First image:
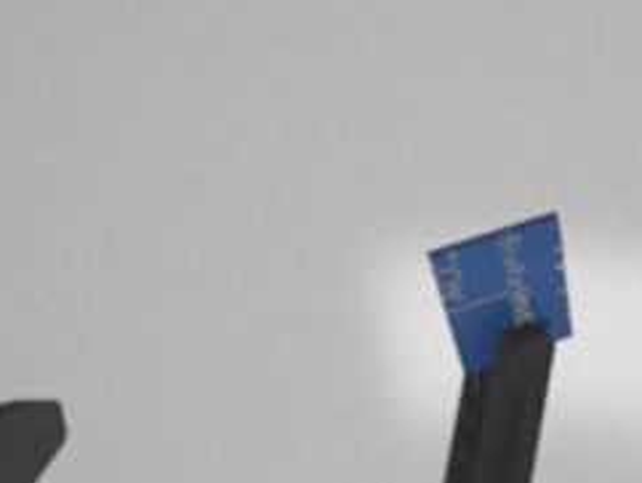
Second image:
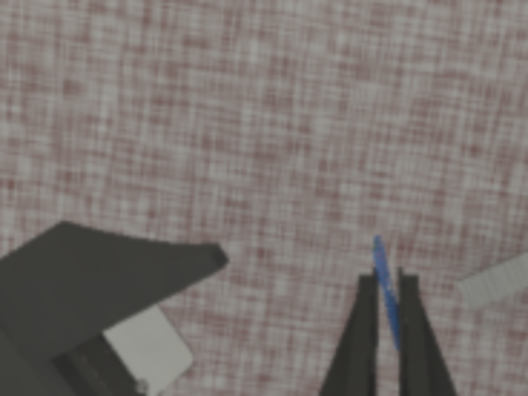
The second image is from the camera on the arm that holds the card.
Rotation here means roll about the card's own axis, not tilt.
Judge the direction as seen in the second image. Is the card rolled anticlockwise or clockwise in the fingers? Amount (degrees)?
13 degrees anticlockwise
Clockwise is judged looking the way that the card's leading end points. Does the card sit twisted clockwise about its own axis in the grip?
No
